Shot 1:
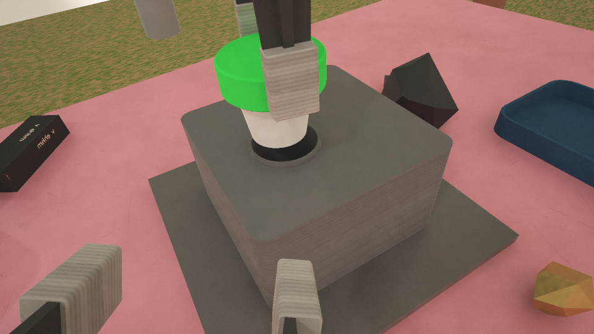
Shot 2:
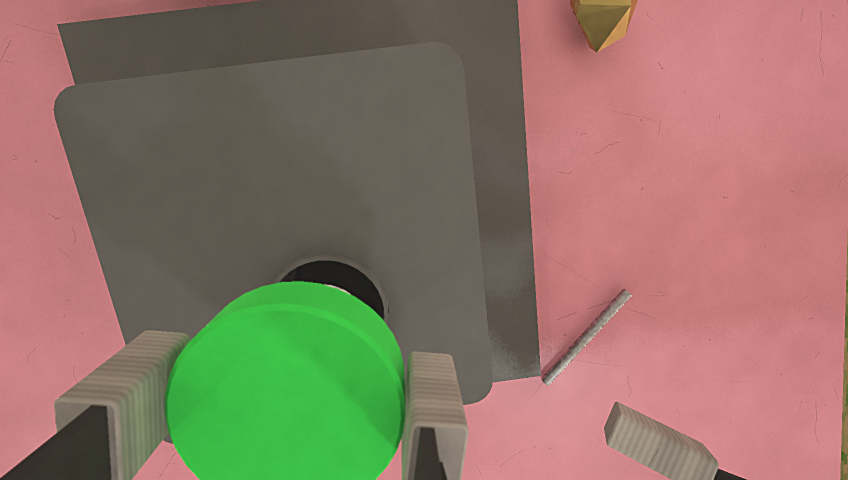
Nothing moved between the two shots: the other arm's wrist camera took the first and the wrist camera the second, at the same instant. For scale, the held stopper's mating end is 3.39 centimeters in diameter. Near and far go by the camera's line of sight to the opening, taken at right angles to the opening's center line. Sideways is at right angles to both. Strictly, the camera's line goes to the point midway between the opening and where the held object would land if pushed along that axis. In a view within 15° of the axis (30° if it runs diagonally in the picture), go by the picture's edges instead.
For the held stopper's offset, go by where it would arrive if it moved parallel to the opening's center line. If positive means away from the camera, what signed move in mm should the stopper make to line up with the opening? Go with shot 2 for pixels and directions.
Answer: -2.1 mm

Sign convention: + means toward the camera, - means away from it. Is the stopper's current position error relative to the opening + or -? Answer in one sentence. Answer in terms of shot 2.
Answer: The error is -.

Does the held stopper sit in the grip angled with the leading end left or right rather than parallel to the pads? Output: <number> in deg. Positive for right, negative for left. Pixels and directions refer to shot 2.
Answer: 0
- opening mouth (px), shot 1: [284, 139]
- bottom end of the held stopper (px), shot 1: [279, 130]
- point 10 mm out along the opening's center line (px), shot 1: [282, 123]
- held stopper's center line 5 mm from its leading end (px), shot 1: [278, 122]
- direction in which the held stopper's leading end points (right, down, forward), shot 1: [0.06, 0.73, 0.68]
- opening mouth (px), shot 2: [327, 315]
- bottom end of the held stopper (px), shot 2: [321, 329]
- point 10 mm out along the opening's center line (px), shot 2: [321, 329]
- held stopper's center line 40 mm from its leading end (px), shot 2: [287, 415]
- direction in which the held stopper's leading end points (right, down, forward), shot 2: [-0.06, -0.23, 0.97]
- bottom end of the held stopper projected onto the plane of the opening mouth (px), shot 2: [324, 321]
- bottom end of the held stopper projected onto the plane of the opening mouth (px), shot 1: [280, 139]
